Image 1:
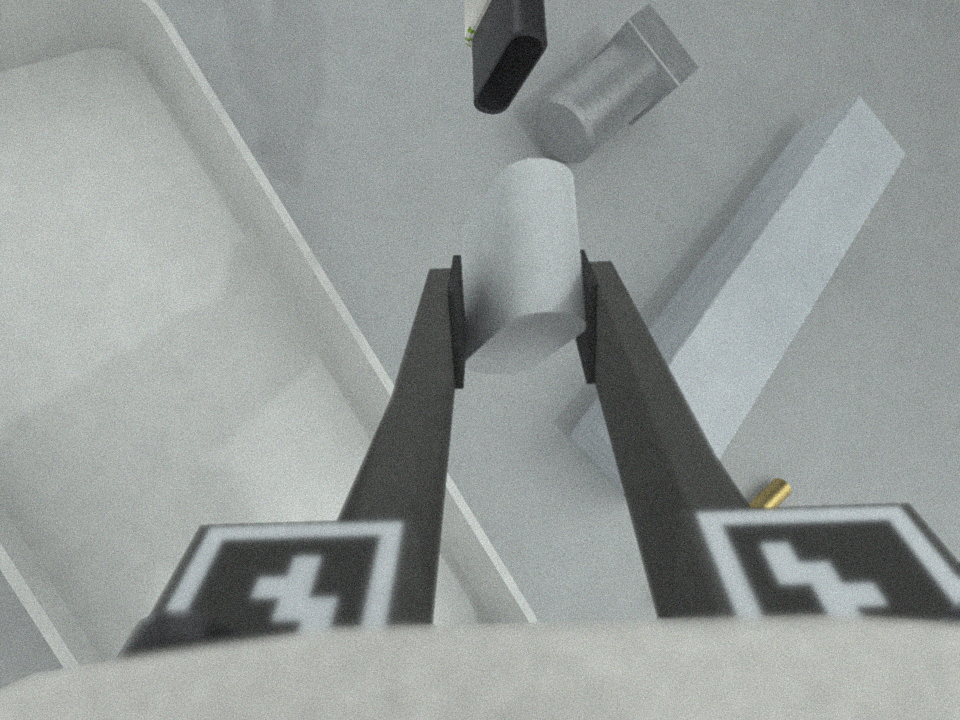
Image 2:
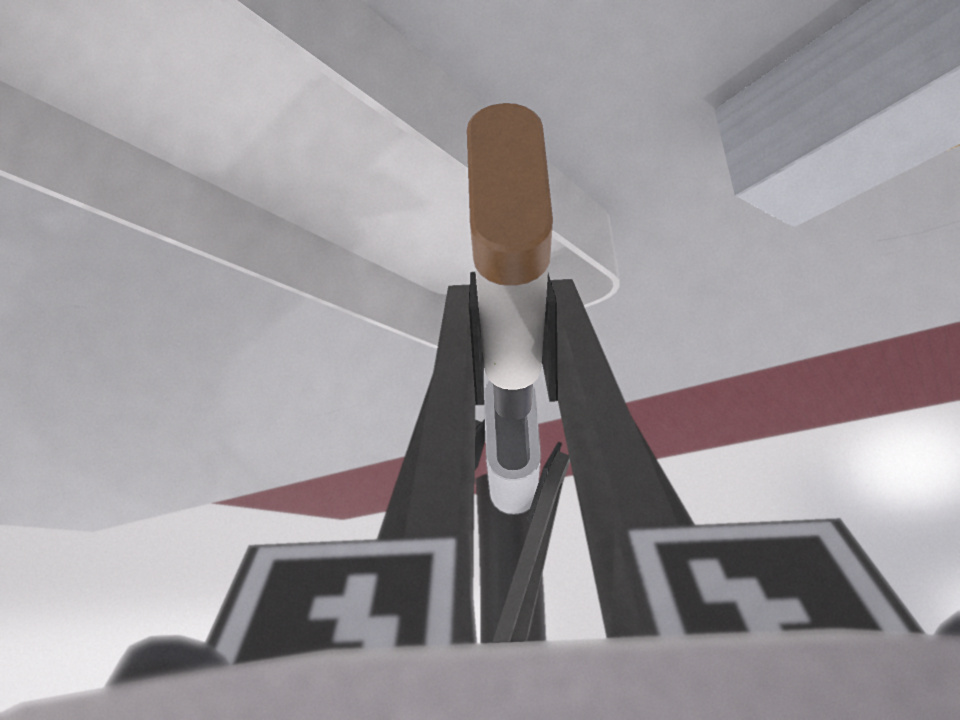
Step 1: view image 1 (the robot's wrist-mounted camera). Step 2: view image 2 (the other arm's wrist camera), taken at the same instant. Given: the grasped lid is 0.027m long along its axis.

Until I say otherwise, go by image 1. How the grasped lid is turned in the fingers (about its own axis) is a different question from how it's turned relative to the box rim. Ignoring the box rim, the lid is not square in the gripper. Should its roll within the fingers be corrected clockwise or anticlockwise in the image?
Anticlockwise
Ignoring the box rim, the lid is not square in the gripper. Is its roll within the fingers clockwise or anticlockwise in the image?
Clockwise
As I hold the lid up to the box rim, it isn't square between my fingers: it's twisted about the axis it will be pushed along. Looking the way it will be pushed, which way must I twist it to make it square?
Counterclockwise
